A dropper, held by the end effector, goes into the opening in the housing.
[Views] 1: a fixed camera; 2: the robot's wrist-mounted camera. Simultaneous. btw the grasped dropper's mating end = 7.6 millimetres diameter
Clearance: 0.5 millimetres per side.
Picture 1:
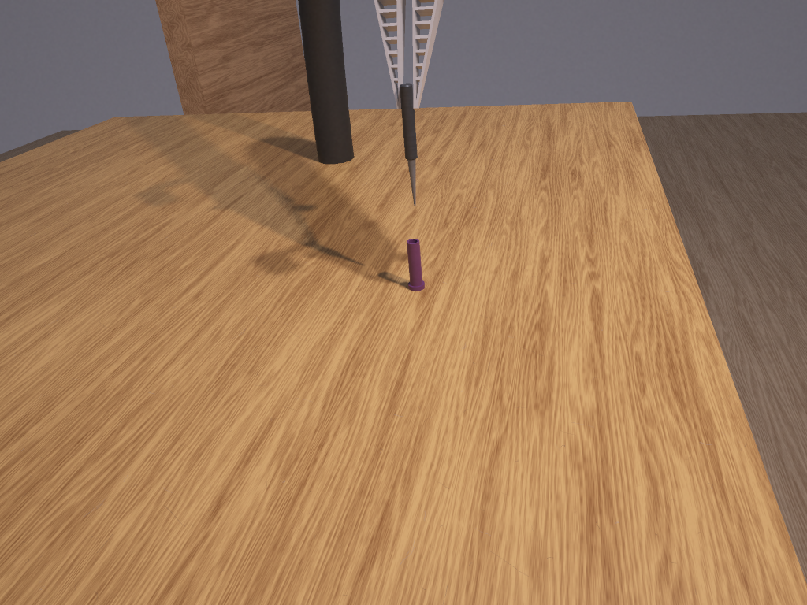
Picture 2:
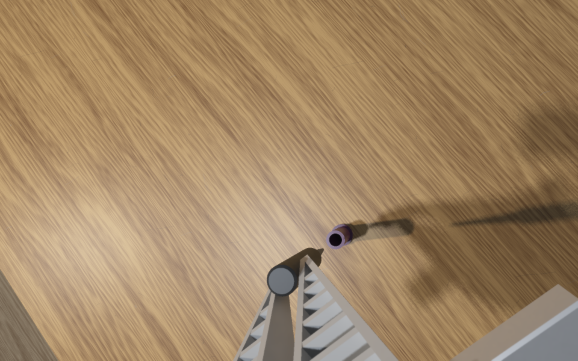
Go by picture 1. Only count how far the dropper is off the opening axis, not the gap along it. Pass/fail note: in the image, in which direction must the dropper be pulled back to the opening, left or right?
Left
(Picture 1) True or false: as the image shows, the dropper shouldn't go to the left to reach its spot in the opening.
False
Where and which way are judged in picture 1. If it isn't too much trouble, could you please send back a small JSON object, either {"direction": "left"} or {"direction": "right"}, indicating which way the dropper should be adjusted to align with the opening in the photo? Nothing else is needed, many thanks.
{"direction": "left"}
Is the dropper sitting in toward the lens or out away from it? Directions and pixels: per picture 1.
in
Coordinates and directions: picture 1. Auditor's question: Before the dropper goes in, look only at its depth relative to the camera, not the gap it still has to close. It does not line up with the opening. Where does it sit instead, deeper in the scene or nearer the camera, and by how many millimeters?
Nearer the camera, 1.2 mm
